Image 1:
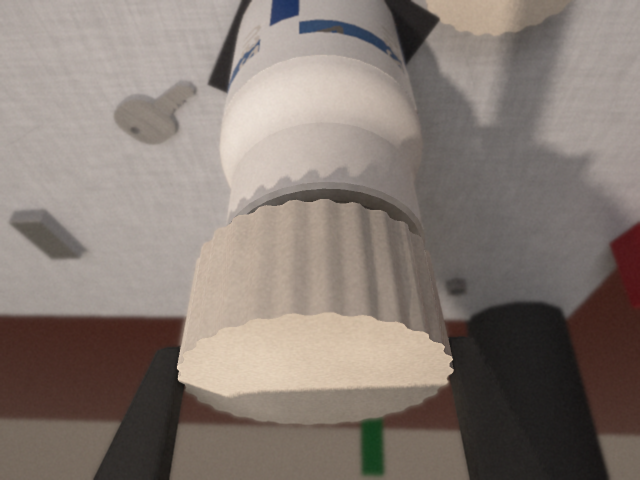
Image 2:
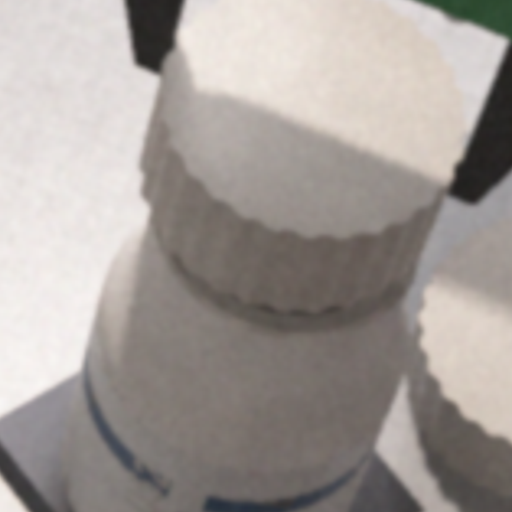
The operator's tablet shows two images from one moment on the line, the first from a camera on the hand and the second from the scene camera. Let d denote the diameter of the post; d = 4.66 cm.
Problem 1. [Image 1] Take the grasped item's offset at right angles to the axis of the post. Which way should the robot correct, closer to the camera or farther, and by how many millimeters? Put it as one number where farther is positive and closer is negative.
+2 mm

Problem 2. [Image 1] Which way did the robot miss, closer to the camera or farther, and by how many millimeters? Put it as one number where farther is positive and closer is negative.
-2 mm

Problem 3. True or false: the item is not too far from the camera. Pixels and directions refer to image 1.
True

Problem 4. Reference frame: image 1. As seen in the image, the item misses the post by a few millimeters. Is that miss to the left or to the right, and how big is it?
To the left, 2 mm
